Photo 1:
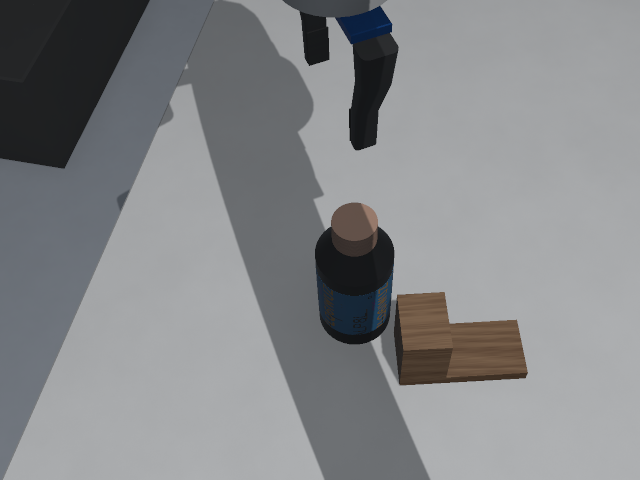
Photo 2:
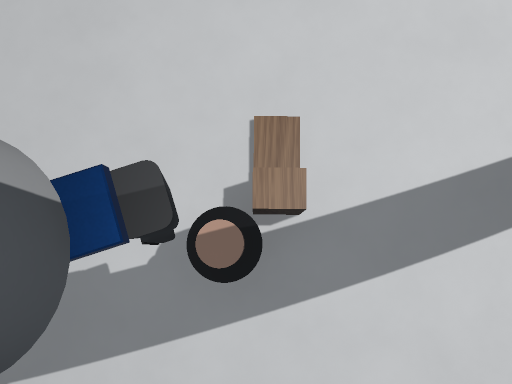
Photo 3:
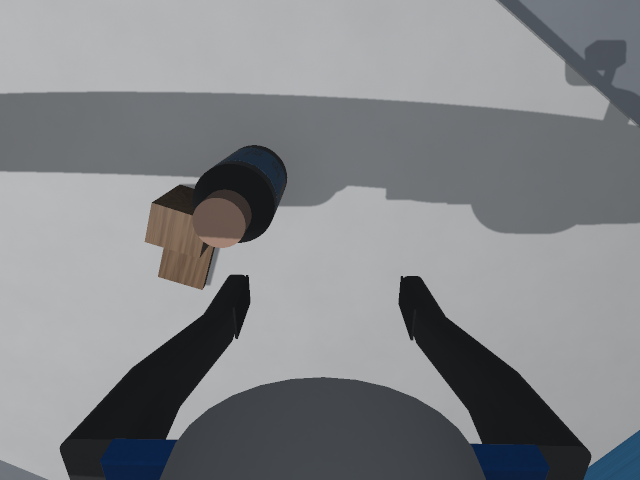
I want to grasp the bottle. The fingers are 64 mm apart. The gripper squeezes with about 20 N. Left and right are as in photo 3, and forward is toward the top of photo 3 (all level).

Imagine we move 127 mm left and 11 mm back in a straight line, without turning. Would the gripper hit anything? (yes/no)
no
